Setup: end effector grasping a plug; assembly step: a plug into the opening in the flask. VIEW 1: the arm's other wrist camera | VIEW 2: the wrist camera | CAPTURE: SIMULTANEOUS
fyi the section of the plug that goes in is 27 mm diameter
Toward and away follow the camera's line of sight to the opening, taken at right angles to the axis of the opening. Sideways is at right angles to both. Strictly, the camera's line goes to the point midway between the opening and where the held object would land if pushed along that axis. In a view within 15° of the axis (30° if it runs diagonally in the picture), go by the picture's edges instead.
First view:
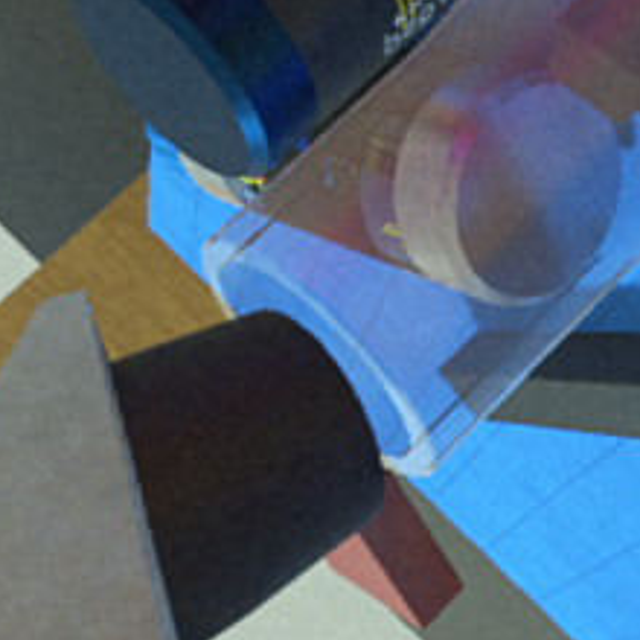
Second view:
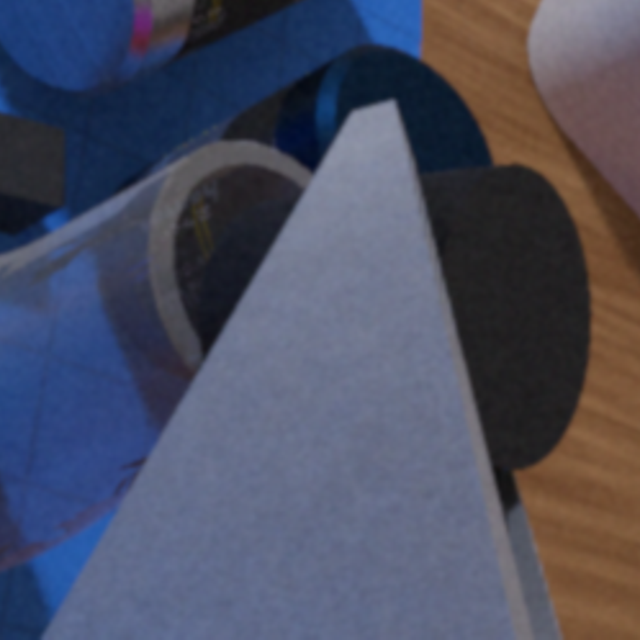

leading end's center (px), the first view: (307, 417)
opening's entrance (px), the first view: (311, 360)
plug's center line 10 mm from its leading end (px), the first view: (225, 461)
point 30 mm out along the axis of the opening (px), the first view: (105, 559)
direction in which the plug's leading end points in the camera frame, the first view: [0.83, -0.38, 0.40]
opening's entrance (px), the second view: (271, 279)
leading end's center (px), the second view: (274, 314)
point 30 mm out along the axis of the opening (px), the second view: (464, 187)
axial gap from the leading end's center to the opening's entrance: 6.8 mm
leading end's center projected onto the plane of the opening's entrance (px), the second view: (232, 332)
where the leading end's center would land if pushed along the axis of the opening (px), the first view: (354, 371)
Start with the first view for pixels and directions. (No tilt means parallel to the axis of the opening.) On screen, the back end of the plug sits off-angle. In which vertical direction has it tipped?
Up
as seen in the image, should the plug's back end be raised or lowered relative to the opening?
it should be lowered.
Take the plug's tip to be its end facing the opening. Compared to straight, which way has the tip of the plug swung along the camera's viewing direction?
Away from the camera
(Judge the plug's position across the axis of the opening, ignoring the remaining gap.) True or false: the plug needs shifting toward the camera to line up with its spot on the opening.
False
